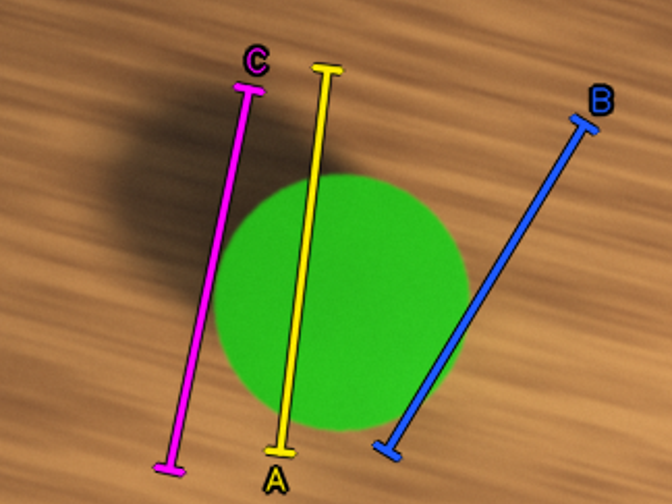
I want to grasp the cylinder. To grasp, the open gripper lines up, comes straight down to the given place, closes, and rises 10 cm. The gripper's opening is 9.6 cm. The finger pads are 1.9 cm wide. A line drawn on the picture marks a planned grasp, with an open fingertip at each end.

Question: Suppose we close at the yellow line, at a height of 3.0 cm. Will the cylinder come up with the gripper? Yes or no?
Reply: Yes
